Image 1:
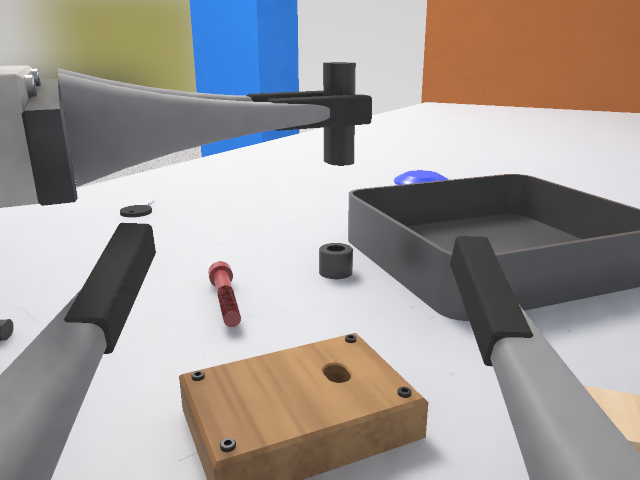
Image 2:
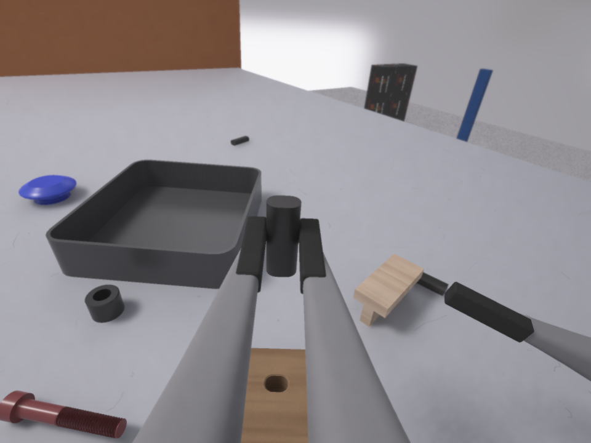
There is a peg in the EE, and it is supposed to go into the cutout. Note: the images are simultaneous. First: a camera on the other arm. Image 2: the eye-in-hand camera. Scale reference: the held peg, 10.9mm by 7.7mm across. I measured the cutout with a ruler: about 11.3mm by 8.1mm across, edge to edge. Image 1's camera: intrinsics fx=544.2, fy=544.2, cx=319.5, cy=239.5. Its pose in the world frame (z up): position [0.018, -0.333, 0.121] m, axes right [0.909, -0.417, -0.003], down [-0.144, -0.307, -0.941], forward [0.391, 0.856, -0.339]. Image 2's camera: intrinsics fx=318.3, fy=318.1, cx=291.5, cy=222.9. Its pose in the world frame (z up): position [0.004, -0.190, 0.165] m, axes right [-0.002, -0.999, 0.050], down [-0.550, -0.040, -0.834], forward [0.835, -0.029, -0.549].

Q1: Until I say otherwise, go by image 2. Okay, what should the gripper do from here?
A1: It's lined up and straight, so slide it straight in.
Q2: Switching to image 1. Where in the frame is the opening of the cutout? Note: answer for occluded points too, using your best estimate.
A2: (336, 372)
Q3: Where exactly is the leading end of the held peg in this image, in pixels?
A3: (338, 162)
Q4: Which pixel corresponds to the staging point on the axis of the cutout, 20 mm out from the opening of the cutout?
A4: (337, 320)
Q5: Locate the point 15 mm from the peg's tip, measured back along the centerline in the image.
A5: (339, 110)
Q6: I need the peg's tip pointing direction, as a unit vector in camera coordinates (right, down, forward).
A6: [0.01, 0.94, 0.34]
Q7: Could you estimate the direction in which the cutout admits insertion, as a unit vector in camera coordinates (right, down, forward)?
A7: [0.00, 0.94, 0.34]
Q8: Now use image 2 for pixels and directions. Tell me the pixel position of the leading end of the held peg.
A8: (281, 269)
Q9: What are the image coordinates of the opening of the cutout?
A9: (276, 383)
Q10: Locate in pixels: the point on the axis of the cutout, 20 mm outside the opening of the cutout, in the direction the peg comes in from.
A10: (277, 358)
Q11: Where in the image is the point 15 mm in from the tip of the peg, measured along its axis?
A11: (282, 235)
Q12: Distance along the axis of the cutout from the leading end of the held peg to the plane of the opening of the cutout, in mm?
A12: 73 mm
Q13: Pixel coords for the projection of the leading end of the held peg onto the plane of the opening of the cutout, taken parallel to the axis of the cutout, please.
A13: (276, 383)
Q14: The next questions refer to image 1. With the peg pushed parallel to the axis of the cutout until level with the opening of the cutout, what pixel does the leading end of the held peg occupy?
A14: (336, 372)
